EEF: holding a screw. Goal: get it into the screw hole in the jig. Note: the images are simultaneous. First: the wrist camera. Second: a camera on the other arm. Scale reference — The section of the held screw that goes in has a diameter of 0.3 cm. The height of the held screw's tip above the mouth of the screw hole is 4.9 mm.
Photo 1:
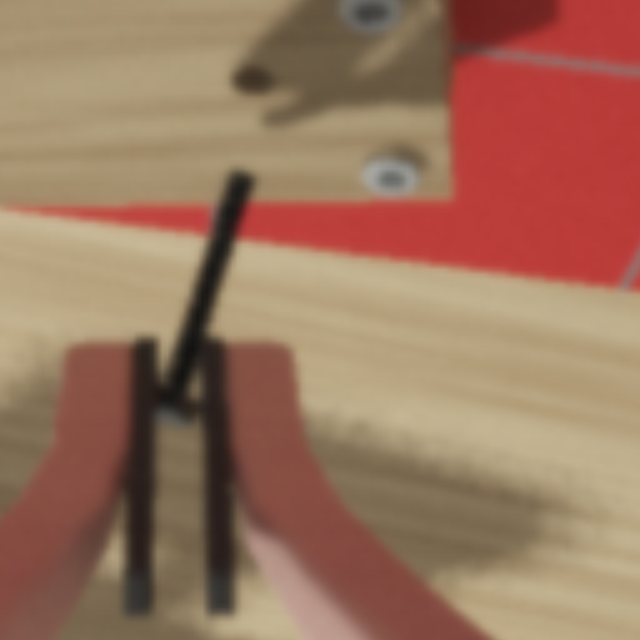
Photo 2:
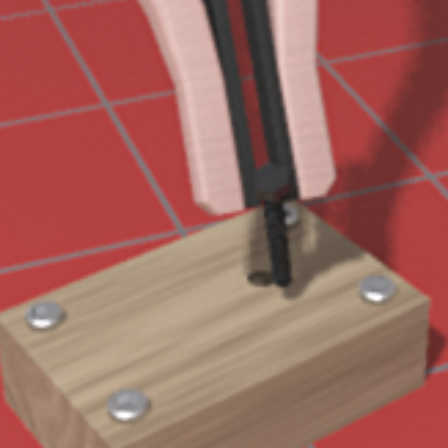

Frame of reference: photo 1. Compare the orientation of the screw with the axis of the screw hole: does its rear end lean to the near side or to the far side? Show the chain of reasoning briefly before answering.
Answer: If it were straight, the screw would be seen about 54° from end-on
It's seen about 69° from end-on
Its rear end leans 69 - 54 = 15° to the far side, so its leading end points to the near side
=> Far side
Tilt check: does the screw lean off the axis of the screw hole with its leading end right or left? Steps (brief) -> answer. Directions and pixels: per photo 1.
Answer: Leading end at (242, 175)
20 mm back along its center line: (179, 377)
If it were straight, that would be at (225, 364)
The difference has a component of 45.1 px left
At about 11.48 px/mm, that's 45.1 / 11.48 = 3.9 mm
Its rear end leans asin(3.9 / 20) = 11° that way, so its leading end points right
=> Right
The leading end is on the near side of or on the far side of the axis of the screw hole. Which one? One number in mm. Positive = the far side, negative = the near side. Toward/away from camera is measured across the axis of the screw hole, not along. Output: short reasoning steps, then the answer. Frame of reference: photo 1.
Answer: Photo 1: leading end at (242, 175), screw hole at (252, 81)
Photo 2: leading end at (282, 280), screw hole at (261, 278)
Let g be the gap along the axis, d the offset away from photo 1's camera, and s the offset to the right in photo 1
s ≈ -0.1 mm
In photo 1 it looks 8.6 mm out along the axis: 0.77 g + 0.63 d = 8.6
In photo 2 it looks -0.2 mm out along the axis: 0.8 g - 0.55 d + 0.25 s = -0.2
Solving: g = 5.0 mm, d = 7.6 mm
=> 7.6
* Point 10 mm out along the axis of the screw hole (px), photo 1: (244, 171)
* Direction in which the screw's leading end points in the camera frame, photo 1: [0.29, -0.90, 0.33]
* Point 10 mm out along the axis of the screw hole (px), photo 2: (261, 224)
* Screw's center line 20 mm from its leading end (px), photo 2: (272, 194)
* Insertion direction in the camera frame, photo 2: [0.03, 0.87, 0.50]
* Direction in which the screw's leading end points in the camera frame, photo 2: [0.12, 0.67, 0.73]
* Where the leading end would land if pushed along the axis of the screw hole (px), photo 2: (282, 307)
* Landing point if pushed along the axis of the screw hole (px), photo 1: (246, 132)
